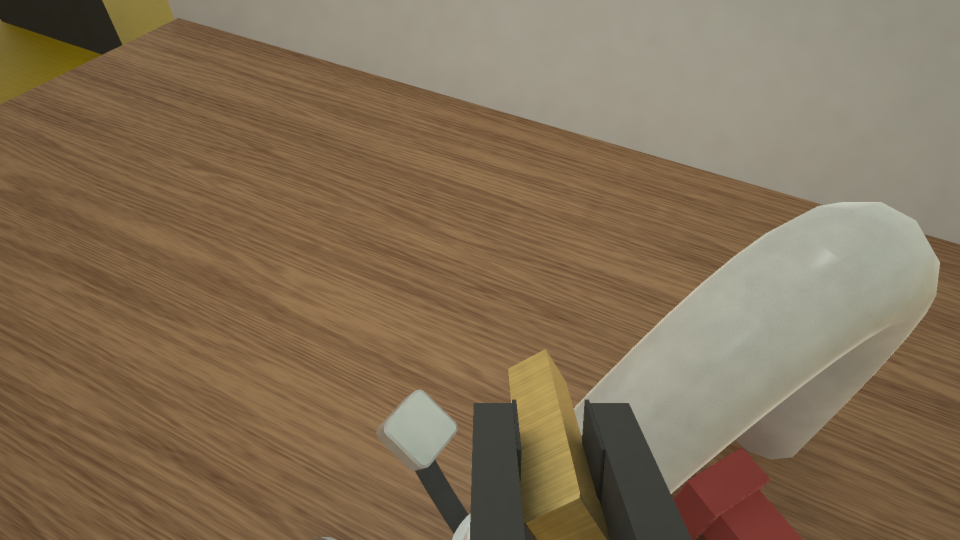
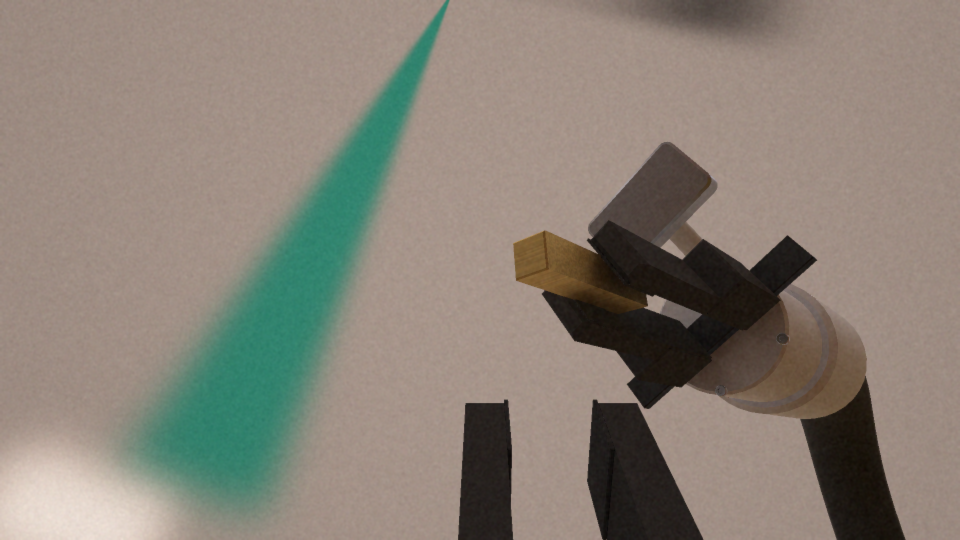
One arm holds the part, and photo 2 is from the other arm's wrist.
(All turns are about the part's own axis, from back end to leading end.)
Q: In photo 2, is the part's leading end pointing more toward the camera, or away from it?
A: toward

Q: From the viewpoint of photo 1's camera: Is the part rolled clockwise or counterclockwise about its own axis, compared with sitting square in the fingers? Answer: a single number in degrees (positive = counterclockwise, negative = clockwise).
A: 31

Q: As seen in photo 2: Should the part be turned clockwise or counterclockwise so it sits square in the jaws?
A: counterclockwise
